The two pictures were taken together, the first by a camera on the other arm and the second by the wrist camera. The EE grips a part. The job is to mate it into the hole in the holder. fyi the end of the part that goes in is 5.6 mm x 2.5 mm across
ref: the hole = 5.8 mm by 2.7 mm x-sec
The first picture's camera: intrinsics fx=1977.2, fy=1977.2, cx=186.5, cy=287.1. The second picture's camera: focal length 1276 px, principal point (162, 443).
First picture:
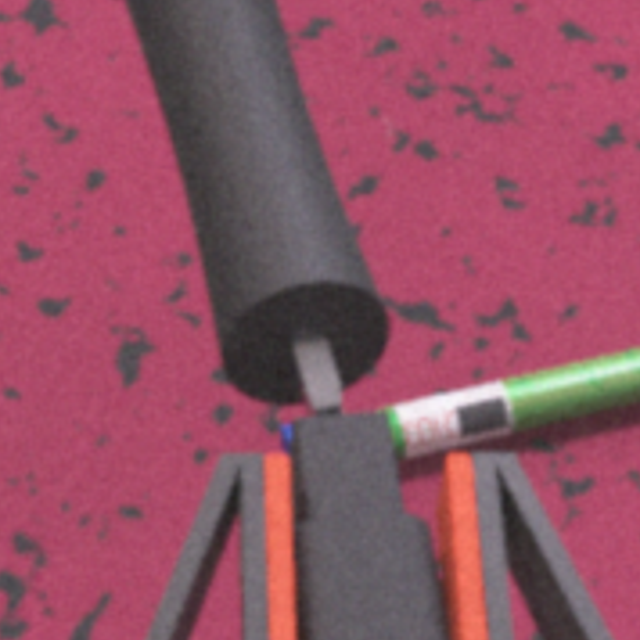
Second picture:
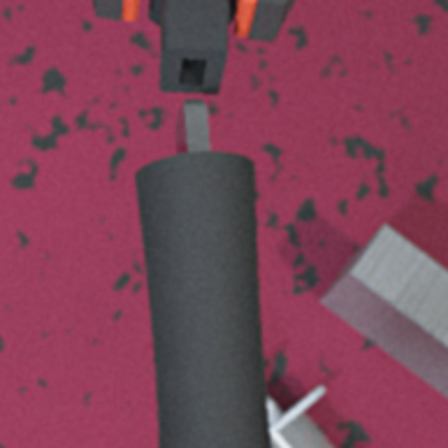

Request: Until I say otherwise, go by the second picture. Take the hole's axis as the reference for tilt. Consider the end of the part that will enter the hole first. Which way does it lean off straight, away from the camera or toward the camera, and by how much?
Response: Toward the camera, 7°

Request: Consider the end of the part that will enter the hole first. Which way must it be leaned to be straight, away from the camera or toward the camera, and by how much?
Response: Away from the camera, 7°

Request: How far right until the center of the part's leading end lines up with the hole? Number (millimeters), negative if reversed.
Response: +0.2

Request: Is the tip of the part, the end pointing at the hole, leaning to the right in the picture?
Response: No

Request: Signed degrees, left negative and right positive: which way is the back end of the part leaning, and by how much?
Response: +6°

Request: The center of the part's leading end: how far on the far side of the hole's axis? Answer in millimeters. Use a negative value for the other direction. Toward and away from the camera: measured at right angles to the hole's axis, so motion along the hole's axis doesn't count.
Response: +1.7
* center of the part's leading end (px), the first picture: (330, 423)
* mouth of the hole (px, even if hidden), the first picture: (336, 448)
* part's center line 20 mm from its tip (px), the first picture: (270, 227)
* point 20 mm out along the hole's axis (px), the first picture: (302, 224)
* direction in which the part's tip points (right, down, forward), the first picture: [0.19, 0.74, -0.64]
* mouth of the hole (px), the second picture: (192, 72)
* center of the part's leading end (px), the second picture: (189, 105)
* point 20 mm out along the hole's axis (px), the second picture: (188, 245)
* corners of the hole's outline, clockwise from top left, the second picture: (182, 58), (207, 59), (202, 85), (178, 84)
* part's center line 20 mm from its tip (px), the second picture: (203, 284)
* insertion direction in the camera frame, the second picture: [0.03, -0.98, 0.20]
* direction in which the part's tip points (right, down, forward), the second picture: [-0.07, -0.99, 0.08]
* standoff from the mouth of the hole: 3.1 mm
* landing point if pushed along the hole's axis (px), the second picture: (190, 79)
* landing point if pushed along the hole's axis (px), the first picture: (335, 460)
